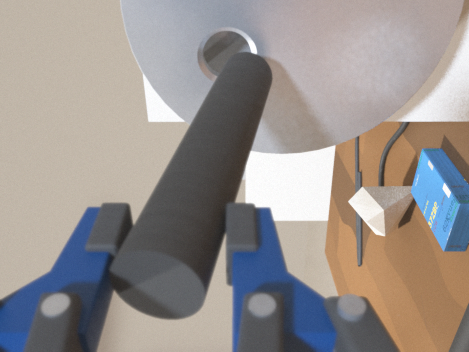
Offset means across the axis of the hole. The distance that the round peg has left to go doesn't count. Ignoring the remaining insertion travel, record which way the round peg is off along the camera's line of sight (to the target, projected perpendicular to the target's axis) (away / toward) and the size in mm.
Away, 3.3 mm
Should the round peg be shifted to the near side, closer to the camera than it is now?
Yes
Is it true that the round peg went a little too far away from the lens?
Yes
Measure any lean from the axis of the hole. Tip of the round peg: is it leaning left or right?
Right.
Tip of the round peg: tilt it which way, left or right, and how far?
11° to the left
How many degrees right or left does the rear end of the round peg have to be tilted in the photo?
11° right.
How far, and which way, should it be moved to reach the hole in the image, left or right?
7.6 mm left
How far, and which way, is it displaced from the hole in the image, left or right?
7.6 mm right
